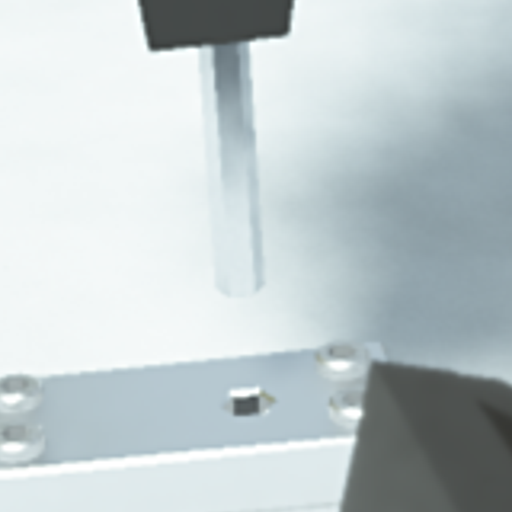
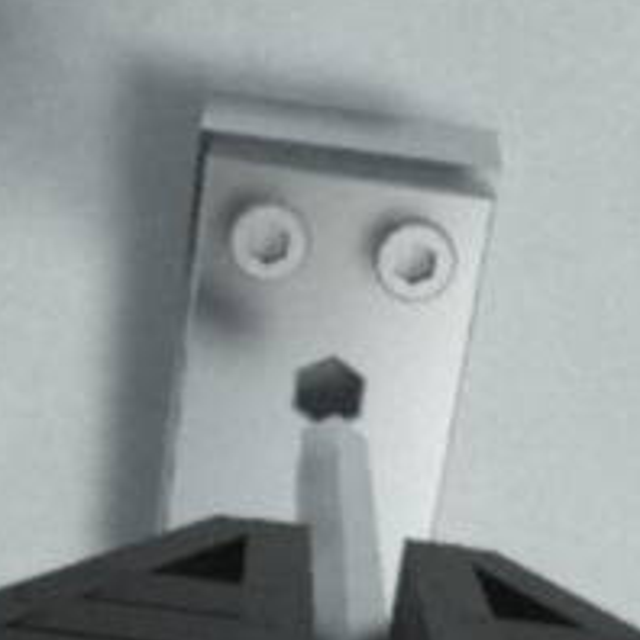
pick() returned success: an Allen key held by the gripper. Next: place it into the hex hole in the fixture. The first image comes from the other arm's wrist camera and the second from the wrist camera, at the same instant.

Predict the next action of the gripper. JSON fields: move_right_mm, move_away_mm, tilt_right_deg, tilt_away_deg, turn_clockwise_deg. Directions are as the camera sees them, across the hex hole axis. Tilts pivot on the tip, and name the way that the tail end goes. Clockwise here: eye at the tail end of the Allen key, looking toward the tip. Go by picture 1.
{"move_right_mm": -0.1, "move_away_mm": 0.0, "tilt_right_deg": 0, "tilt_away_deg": 0, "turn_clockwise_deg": 0}
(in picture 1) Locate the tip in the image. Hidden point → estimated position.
(240, 289)
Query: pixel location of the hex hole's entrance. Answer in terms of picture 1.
(247, 402)
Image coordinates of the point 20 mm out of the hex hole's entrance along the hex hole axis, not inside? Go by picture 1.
(236, 243)
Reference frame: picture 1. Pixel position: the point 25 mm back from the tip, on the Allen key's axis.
(225, 77)
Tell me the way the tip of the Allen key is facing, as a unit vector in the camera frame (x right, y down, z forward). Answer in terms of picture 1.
[0.12, 0.89, 0.44]
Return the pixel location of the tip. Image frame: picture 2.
(330, 450)
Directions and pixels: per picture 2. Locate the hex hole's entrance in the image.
(328, 394)
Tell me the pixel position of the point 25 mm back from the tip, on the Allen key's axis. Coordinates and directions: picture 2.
(336, 592)
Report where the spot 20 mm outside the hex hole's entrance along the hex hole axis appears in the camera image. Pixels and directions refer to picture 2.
(332, 477)
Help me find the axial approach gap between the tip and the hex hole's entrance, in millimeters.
14.4 mm
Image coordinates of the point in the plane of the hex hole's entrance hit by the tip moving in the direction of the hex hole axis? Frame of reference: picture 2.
(328, 393)
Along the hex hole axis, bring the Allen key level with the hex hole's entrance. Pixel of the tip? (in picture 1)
(248, 402)
